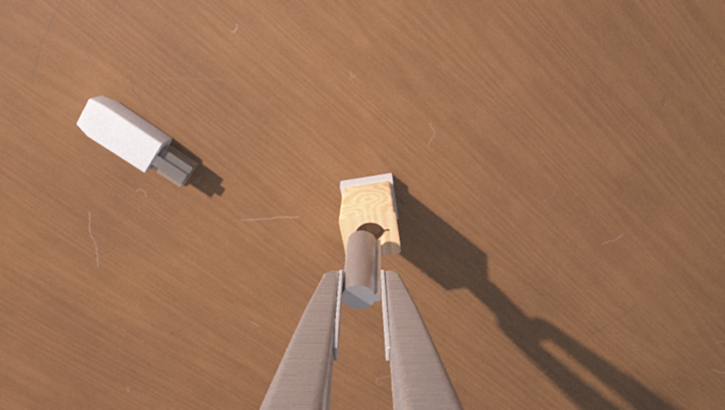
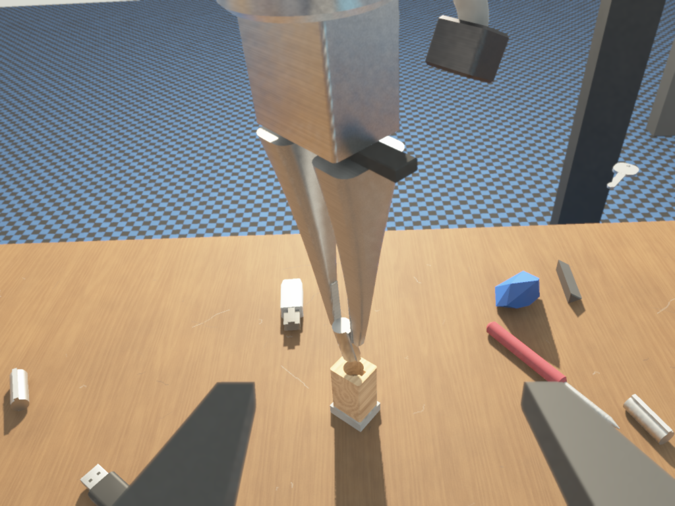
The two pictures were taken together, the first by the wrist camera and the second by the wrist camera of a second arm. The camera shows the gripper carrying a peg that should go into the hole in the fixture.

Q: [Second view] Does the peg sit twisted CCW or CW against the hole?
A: It sits twisted 10° CW.

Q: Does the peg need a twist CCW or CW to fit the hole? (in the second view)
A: It needs a 10° twist CCW.

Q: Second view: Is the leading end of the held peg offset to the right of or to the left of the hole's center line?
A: Left

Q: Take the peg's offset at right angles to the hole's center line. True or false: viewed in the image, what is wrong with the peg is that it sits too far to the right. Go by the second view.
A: False

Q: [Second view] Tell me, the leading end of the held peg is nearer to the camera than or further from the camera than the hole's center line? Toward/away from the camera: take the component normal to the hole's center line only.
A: Further

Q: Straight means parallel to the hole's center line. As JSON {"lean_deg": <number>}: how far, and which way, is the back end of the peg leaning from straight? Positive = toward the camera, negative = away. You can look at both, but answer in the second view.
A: {"lean_deg": 6}

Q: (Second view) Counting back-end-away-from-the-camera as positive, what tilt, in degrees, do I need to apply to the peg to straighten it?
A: 6 degrees
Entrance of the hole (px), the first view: (370, 236)
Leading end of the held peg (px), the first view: (361, 242)
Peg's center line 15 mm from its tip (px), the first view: (360, 270)
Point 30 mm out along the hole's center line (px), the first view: (371, 278)
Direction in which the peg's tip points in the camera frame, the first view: [0.04, -0.57, 0.82]
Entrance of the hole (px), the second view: (353, 367)
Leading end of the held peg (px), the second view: (351, 354)
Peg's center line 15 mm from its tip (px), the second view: (346, 338)
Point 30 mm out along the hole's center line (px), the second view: (351, 331)
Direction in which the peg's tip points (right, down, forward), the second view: [0.22, 0.70, 0.68]
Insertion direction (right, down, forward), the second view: [0.05, 0.79, 0.61]
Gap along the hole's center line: 8 mm
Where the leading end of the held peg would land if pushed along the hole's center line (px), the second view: (351, 363)
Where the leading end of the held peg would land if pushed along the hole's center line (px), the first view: (361, 232)
